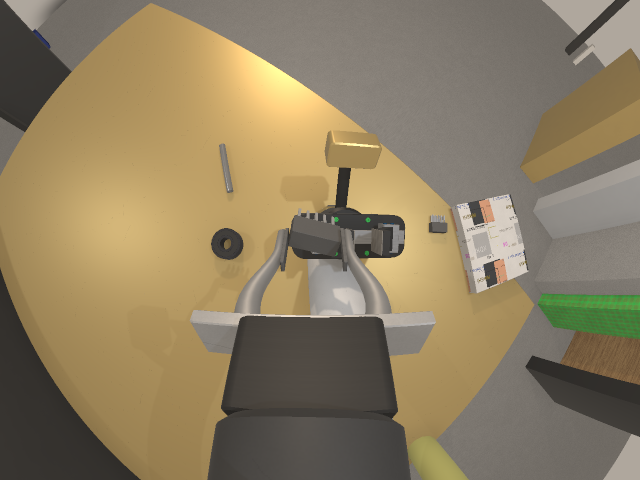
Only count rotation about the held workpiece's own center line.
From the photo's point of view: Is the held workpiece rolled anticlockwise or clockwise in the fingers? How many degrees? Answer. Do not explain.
17° clockwise
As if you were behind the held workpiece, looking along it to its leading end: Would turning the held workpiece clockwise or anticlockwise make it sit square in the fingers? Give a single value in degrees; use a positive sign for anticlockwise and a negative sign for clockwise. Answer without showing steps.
+17
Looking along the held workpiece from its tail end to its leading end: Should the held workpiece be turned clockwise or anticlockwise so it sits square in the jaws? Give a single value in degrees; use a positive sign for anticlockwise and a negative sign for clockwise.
+17
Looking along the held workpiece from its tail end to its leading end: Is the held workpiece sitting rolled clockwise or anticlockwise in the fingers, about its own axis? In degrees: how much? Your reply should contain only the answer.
17° clockwise
